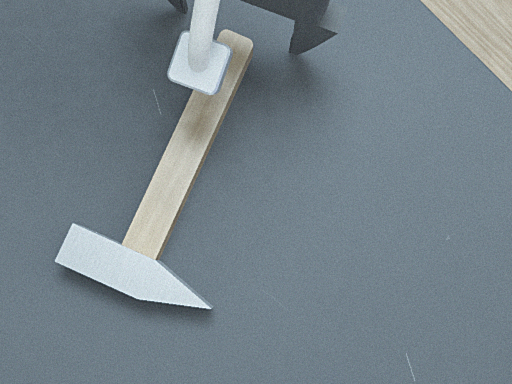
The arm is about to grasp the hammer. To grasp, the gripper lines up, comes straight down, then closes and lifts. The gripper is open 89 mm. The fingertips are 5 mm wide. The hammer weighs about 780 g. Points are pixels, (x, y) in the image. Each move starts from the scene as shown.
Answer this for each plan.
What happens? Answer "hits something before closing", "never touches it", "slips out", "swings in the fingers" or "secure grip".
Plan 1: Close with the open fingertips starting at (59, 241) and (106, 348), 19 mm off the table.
slips out
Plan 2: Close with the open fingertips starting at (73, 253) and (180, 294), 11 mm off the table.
hits something before closing
